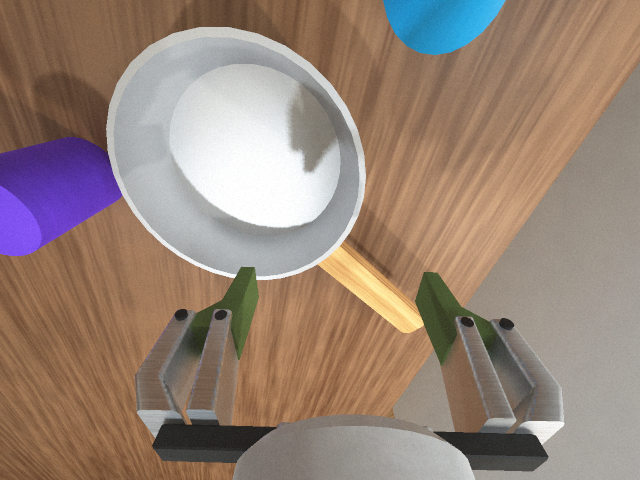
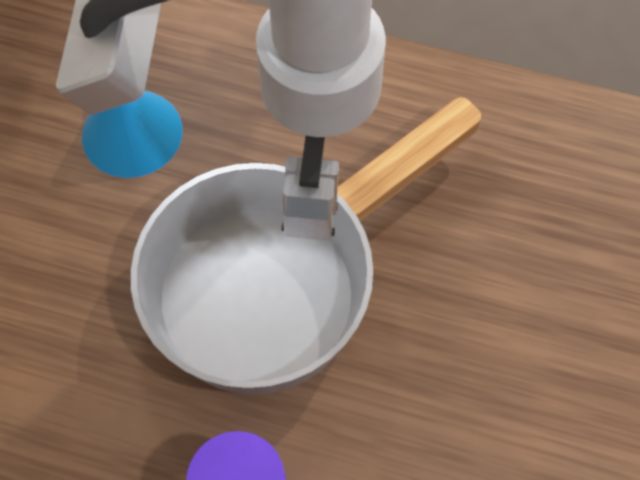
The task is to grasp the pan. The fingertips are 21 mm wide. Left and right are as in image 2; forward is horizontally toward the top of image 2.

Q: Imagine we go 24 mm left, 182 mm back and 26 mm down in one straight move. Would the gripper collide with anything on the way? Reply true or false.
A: true
